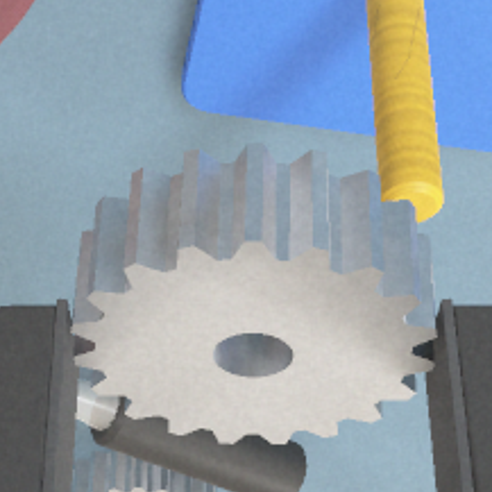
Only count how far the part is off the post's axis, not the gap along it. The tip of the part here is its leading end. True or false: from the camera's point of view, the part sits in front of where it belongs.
True

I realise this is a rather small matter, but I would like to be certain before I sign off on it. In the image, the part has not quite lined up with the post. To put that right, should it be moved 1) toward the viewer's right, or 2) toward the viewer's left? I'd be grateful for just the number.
1

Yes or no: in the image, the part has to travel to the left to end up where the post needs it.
No

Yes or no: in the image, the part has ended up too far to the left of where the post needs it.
Yes
